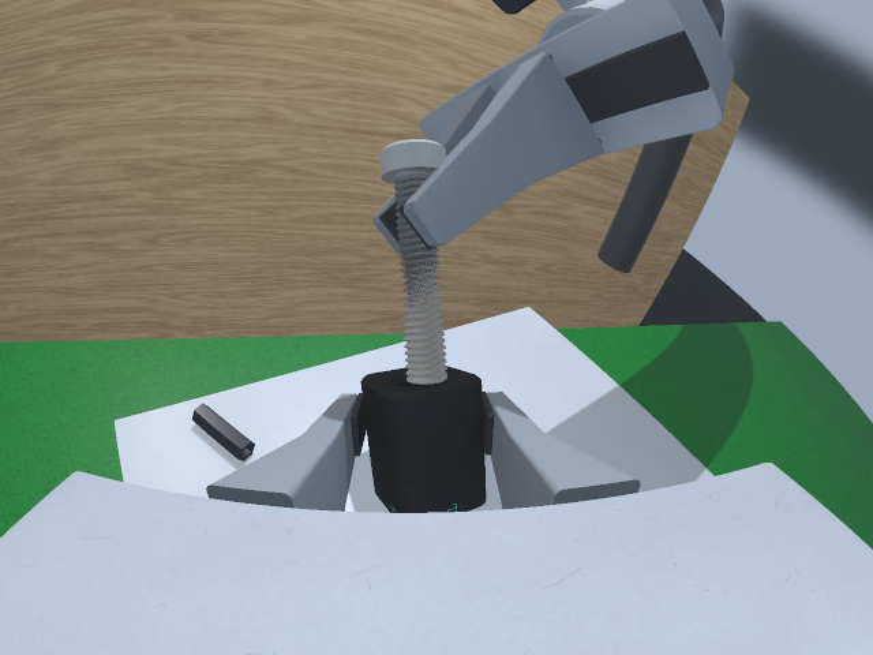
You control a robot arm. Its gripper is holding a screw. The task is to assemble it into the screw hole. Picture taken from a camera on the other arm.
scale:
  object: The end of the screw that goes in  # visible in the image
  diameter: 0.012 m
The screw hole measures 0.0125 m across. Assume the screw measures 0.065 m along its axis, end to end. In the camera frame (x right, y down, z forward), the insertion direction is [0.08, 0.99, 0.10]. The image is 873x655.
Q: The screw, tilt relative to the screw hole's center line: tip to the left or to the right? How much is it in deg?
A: Left, 1°
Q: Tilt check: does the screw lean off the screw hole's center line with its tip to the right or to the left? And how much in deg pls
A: Left, 1°
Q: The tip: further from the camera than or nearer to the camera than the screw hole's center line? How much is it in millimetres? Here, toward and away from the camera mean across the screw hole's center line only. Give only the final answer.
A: Nearer, 7.1 mm
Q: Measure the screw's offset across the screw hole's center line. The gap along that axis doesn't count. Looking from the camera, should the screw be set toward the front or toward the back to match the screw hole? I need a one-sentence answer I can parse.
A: It should be set toward the back.
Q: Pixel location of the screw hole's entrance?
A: (413, 379)
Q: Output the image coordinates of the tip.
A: (427, 379)
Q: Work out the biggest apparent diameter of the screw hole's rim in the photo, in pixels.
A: 42 px
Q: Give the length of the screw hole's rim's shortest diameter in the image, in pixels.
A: 10 px
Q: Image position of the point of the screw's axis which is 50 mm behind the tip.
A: (415, 201)
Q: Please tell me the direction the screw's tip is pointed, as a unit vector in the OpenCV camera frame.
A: [0.06, 0.99, 0.11]
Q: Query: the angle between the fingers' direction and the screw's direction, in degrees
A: 51°
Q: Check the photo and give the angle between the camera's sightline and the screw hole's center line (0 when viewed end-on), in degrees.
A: 77°
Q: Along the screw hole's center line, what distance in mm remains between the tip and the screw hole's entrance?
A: 1.4 mm
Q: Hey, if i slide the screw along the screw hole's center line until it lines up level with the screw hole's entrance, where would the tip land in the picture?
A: (427, 384)
